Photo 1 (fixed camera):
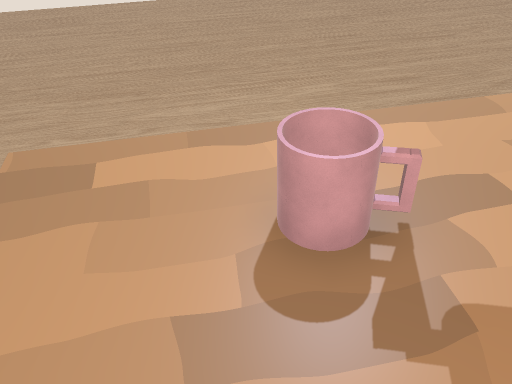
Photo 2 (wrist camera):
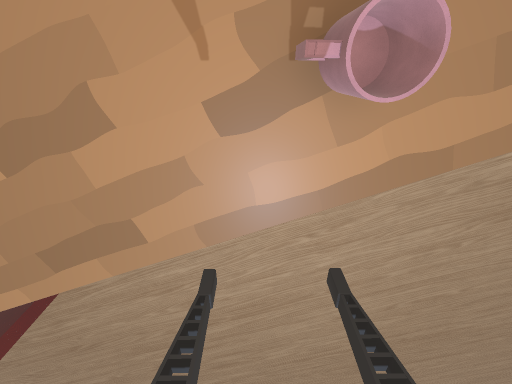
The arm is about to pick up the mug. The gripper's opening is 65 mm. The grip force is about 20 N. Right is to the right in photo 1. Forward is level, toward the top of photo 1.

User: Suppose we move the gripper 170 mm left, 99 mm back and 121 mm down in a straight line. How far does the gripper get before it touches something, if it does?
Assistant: All the way
